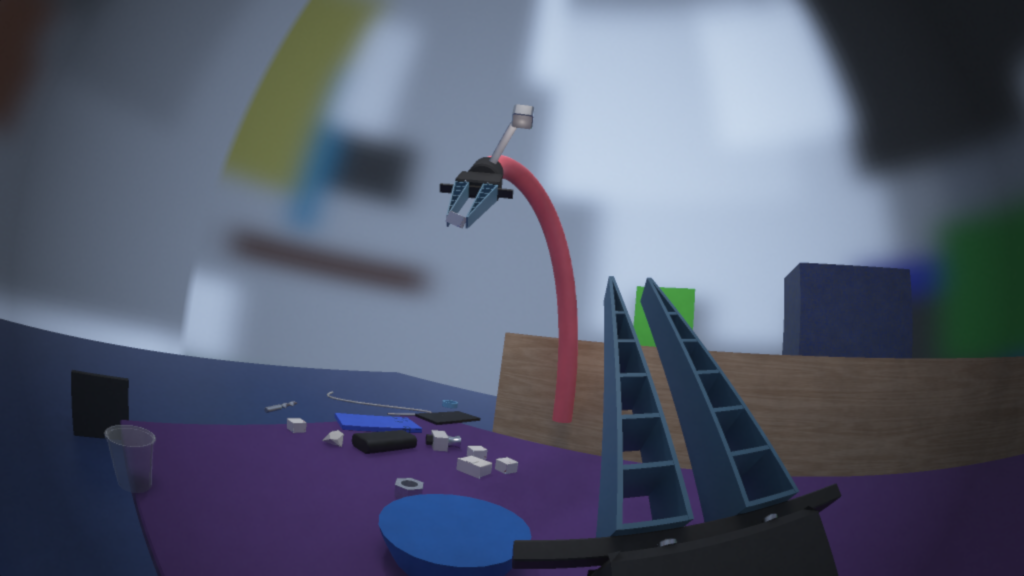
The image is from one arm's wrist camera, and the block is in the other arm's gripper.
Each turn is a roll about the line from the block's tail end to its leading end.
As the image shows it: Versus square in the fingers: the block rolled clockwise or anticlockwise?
clockwise

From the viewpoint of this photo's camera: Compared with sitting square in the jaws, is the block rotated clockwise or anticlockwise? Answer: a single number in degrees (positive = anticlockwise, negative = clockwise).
-18.1

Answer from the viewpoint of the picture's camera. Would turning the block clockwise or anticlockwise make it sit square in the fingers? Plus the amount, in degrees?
18.1 degrees anticlockwise
